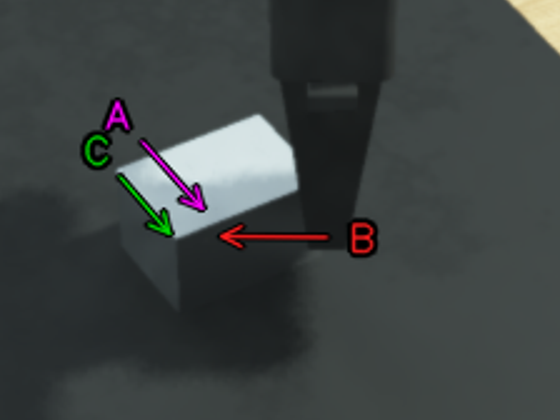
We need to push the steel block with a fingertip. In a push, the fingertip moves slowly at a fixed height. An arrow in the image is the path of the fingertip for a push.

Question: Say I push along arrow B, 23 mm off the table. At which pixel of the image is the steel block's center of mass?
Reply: [219, 213]

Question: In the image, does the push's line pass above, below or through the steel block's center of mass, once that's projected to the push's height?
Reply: Below it

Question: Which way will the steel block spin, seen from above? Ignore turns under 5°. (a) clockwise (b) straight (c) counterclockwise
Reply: a
